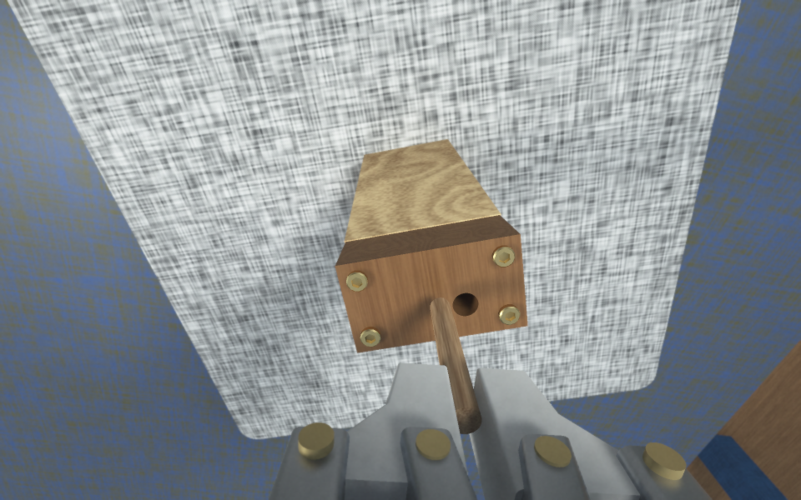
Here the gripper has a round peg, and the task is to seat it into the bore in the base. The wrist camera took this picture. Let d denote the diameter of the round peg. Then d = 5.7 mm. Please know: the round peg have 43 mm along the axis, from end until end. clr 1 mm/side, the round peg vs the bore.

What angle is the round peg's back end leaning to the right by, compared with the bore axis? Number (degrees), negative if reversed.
0
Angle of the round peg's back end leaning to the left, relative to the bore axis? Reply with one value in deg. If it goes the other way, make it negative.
0
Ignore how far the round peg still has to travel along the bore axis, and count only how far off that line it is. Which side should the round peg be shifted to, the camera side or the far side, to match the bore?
The far side, 4.9 mm.
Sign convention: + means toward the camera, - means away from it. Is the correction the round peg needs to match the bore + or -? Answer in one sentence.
The correction is -.
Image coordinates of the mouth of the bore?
(465, 304)
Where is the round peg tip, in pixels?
(440, 306)
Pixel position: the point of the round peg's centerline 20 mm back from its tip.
(448, 345)
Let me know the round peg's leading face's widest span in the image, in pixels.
20 px
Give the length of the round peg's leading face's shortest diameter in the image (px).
18 px
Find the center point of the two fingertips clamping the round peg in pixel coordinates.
(457, 398)
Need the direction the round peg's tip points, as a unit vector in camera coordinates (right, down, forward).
[0.00, -0.31, 0.95]
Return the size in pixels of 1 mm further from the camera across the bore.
3.0
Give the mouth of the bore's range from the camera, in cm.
11.6 cm
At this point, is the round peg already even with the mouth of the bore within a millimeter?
no
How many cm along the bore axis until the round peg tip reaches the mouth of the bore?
0.62 cm
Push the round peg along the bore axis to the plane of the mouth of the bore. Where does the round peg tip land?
(437, 297)
